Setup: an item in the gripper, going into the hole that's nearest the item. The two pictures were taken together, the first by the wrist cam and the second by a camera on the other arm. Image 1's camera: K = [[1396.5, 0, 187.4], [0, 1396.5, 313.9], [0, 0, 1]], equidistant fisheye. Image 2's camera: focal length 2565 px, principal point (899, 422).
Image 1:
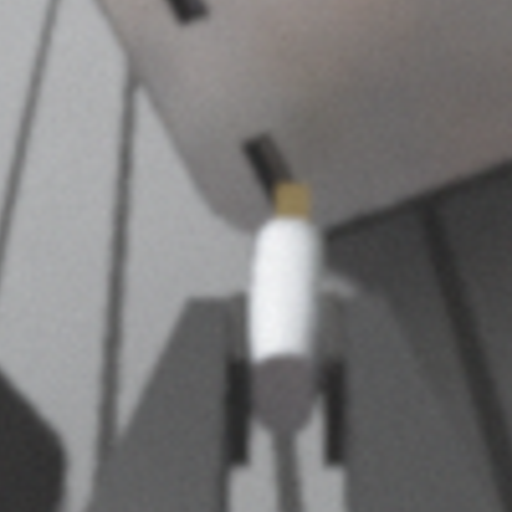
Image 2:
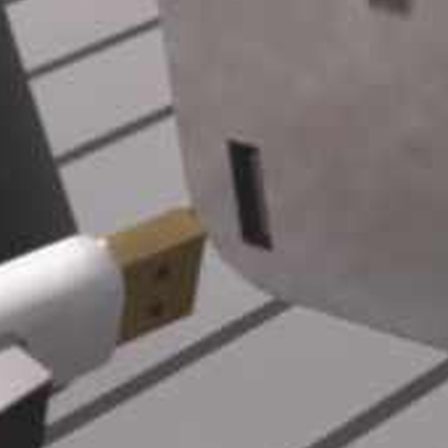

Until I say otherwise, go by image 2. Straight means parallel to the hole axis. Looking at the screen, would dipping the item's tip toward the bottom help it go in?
No

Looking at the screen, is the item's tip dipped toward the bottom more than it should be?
Yes

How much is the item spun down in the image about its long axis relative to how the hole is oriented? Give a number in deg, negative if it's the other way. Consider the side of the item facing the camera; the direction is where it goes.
23

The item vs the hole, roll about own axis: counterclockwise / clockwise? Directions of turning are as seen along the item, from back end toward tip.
Clockwise

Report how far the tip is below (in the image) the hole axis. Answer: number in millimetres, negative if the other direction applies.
3.4

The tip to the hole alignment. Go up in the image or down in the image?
Up

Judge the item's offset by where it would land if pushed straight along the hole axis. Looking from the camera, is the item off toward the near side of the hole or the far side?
Near side

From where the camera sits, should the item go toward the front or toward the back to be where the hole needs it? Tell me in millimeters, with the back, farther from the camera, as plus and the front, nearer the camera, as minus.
+0.9 mm
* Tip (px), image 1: (294, 221)
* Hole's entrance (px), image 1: (271, 171)
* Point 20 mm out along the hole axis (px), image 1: (271, 244)
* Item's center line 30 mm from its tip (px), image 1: (286, 350)
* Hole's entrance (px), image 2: (249, 195)
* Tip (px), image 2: (187, 260)
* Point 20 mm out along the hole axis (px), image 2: (107, 261)
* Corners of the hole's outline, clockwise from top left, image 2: (226, 138), (258, 146), (273, 252), (241, 242)
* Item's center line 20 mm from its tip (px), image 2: (30, 327)
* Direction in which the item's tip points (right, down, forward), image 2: [0.58, -0.38, 0.72]
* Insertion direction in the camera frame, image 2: [0.55, -0.40, 0.73]
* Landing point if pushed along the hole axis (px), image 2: (269, 221)
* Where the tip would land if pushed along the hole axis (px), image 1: (293, 179)
